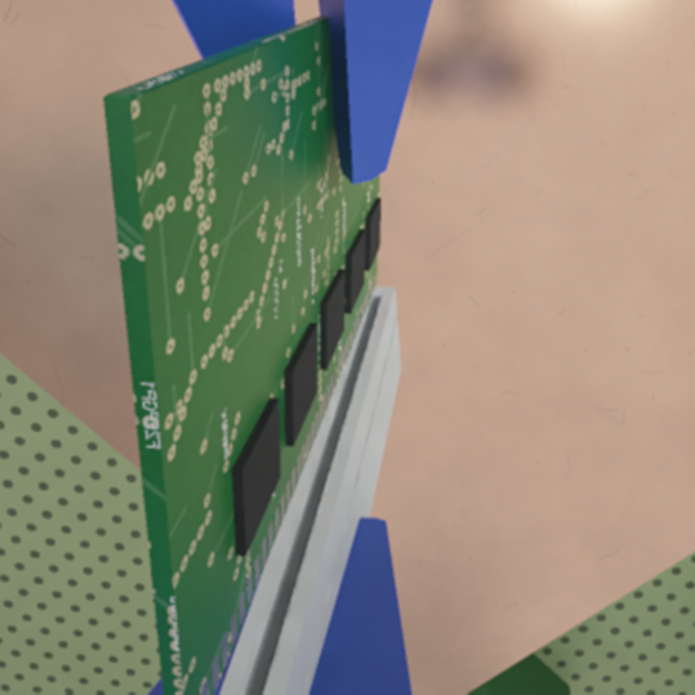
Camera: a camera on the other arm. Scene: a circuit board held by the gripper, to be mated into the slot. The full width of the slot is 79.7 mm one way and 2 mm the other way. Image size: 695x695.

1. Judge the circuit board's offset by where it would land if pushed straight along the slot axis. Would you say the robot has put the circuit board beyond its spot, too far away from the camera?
No

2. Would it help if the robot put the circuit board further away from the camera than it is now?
Yes

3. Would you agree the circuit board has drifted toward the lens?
Yes

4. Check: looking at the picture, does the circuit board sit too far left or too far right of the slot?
Too far left

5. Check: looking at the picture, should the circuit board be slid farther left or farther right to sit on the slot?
Farther right

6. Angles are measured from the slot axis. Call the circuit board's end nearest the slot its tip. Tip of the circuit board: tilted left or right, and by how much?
Left by 5.8°

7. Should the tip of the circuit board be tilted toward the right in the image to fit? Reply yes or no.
yes

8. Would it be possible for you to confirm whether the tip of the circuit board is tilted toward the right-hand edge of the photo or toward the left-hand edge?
It is tilted toward the left-hand edge.

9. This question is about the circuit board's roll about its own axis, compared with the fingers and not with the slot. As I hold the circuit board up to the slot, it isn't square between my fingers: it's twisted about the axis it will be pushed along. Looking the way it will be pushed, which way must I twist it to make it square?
Counterclockwise

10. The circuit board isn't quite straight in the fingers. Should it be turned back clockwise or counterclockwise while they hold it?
It should be turned back counterclockwise, 31.4 degrees.

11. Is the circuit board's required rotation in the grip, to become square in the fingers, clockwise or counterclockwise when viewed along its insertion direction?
Counterclockwise

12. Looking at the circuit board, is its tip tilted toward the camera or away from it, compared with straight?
toward

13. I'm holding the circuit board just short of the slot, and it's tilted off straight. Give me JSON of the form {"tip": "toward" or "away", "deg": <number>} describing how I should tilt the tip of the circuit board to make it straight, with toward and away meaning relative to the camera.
{"tip": "away", "deg": 1.9}
